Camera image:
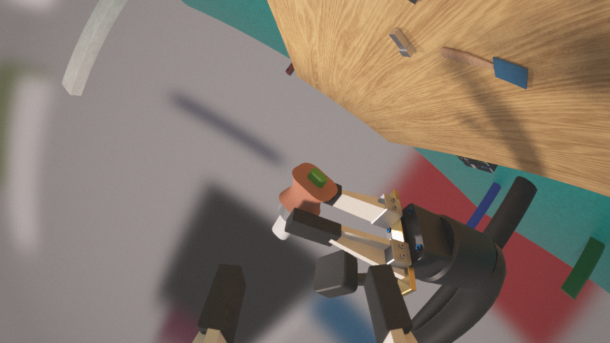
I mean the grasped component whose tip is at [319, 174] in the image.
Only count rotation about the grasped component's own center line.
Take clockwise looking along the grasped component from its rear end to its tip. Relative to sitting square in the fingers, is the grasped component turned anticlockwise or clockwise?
anticlockwise

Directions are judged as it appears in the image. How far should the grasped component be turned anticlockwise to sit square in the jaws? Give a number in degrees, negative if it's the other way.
31

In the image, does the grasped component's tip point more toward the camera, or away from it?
toward

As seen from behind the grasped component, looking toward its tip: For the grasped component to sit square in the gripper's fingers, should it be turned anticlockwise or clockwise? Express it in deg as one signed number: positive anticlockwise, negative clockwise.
-31
